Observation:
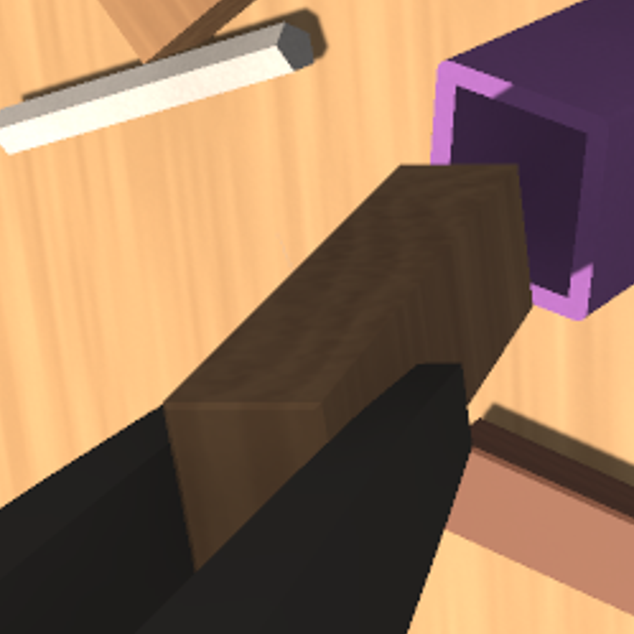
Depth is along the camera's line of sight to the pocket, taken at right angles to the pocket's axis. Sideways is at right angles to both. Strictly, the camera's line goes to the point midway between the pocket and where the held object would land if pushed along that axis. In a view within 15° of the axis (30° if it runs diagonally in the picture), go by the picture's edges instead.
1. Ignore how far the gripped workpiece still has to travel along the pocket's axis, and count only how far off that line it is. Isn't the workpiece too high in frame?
No
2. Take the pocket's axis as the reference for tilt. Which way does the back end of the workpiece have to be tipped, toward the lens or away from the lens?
Away from the lens
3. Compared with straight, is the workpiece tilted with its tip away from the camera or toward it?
It's tilted with its tip away from the camera.
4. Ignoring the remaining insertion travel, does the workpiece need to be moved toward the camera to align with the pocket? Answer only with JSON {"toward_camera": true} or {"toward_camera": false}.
{"toward_camera": true}
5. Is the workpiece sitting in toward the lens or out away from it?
out
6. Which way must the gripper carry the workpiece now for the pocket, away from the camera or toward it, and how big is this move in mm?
Toward the camera, 3.0 mm.
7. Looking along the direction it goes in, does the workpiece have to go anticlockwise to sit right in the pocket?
No
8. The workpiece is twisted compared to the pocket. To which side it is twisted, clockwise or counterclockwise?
Counterclockwise
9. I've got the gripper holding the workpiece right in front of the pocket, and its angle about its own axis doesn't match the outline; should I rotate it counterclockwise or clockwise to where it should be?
Rotate it 14° clockwise.
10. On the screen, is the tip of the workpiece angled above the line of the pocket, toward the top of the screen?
Yes
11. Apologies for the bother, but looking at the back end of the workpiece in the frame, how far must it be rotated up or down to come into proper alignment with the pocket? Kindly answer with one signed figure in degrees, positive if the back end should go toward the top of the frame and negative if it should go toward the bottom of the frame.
+9°
